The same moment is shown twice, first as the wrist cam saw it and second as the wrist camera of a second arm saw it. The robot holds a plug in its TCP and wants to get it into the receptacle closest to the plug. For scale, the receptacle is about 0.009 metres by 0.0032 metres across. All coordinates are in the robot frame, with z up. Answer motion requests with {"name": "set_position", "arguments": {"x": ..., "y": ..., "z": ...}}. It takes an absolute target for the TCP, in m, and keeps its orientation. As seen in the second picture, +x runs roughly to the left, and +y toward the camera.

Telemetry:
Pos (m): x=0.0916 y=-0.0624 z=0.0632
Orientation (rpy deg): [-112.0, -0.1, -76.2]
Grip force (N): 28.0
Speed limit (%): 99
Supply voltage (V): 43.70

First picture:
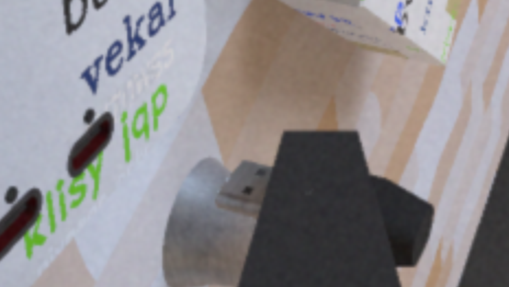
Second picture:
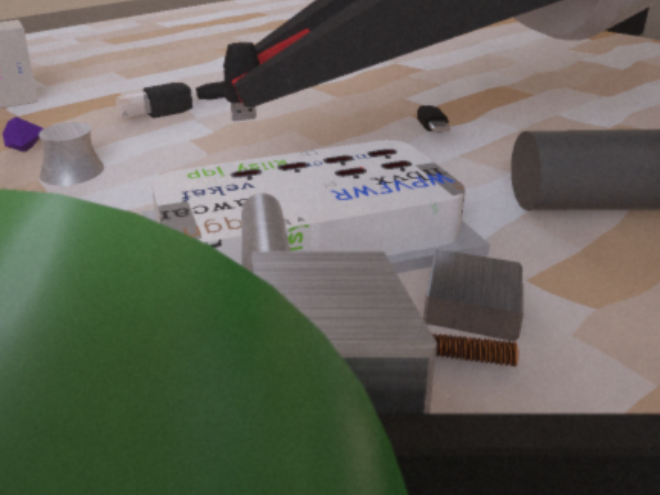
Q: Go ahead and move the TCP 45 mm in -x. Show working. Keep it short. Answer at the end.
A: Now at x=0.0916 y=-0.0624 z=0.0632
Move by x=-0.0450 y=0.0000 z=0.0000
x: 0.0916 - 0.0450 = 0.0466
y: -0.0624 + 0.0000 = -0.0624
z: 0.0632 + 0.0000 = 0.0632
Answer: {"name": "set_position", "arguments": {"x": 0.0466, "y": -0.0624, "z": 0.0632}}

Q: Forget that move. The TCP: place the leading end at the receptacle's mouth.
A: {"name": "set_position", "arguments": {"x": 0.0917, "y": -0.0623, "z": 0.0438}}

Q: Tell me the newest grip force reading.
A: 28.0 N
